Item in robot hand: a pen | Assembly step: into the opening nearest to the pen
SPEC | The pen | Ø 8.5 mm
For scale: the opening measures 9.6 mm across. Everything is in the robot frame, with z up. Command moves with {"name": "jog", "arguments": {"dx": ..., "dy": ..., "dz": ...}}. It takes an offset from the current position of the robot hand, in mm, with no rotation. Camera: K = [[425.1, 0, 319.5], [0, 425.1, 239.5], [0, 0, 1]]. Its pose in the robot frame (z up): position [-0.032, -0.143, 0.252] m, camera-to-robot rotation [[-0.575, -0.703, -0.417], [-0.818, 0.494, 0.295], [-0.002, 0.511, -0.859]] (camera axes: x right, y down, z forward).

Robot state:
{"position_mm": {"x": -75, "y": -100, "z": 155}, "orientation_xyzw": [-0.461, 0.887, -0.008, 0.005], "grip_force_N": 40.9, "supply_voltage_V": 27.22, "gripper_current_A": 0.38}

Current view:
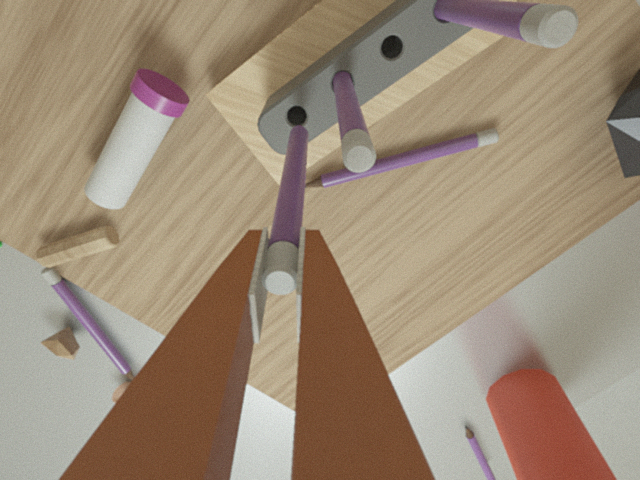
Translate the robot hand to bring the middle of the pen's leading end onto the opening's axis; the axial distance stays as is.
{"name": "jog", "arguments": {"dx": 4, "dy": -1, "dz": 0}}
